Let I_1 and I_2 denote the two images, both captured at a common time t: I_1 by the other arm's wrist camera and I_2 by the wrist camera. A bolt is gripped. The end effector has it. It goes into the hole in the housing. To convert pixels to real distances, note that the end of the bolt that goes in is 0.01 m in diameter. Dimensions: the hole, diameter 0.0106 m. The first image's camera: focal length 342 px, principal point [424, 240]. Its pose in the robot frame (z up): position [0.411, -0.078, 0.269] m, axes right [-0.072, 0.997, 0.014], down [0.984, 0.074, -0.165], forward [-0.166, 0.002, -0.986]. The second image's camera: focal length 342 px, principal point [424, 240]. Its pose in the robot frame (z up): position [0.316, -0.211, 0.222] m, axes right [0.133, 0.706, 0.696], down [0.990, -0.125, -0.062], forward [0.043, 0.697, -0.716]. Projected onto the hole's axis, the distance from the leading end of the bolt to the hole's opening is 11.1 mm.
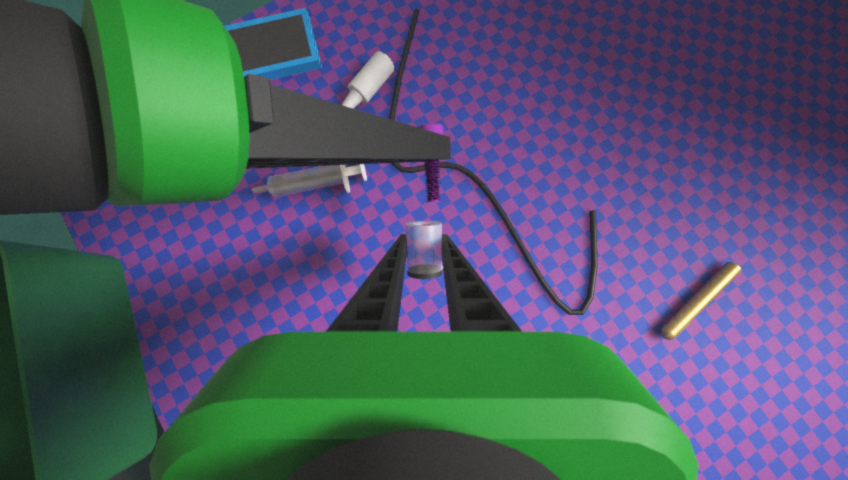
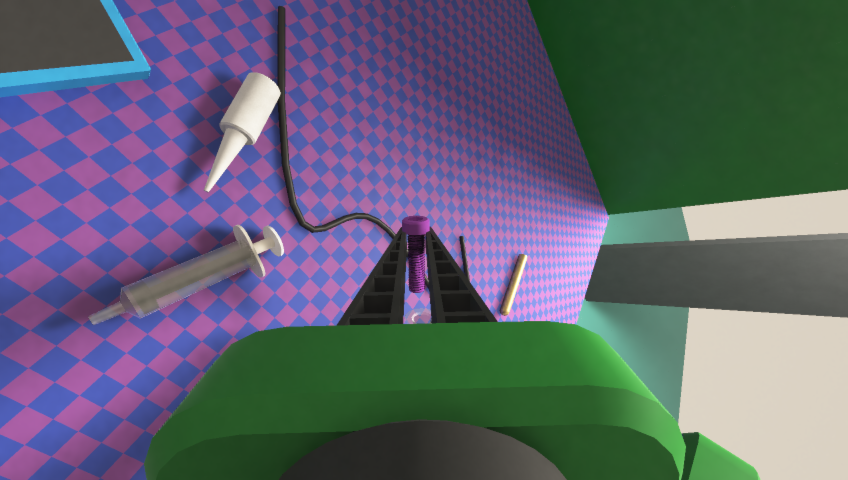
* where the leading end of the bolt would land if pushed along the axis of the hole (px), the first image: [433, 220]
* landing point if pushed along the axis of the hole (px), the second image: [416, 305]
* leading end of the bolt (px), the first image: [433, 201]

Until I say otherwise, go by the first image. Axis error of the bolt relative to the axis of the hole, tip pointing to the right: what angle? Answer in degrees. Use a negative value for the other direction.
1

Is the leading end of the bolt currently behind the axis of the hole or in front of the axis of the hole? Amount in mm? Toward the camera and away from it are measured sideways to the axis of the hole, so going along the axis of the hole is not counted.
12.1 mm behind

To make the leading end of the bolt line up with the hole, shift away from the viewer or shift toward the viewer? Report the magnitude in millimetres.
12.1 mm toward
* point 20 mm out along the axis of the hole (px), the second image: [424, 287]

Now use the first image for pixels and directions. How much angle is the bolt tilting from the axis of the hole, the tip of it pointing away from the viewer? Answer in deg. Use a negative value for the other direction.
-4

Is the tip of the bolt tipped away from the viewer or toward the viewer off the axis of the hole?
toward
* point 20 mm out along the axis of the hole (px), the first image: [422, 188]
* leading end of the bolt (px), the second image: [416, 289]
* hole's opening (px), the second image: [422, 318]
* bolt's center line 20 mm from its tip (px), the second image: [416, 258]
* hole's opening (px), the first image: [423, 223]
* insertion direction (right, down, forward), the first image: [0.03, 0.98, 0.19]
